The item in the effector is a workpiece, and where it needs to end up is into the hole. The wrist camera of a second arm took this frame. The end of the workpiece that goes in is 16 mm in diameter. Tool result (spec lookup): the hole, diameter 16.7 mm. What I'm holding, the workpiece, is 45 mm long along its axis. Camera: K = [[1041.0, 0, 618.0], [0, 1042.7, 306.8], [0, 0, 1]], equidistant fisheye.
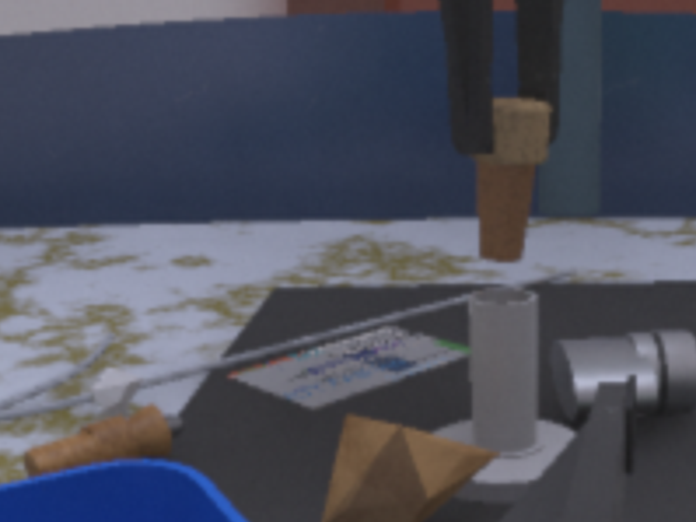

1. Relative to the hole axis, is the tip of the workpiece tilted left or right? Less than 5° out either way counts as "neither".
neither
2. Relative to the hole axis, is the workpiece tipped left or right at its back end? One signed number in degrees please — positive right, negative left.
4
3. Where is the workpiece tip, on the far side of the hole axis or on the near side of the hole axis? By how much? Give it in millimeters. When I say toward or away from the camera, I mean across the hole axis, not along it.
Unclear from this view: probably between 1.0 mm to the near side and 16.0 mm to the far side. A closer look or another angle would help.
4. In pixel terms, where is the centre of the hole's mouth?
[502, 296]
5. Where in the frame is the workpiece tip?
[501, 256]
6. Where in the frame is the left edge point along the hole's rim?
[473, 296]
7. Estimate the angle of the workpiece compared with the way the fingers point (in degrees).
5°
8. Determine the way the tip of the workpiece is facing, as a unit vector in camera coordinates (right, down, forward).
[-0.08, 0.95, 0.29]
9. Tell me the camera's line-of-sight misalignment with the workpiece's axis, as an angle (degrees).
75°
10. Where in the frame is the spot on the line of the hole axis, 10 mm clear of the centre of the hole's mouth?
[502, 262]
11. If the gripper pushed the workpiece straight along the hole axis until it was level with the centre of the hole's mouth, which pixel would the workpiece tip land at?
[501, 294]
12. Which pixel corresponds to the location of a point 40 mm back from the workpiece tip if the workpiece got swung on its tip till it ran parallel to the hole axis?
[500, 117]
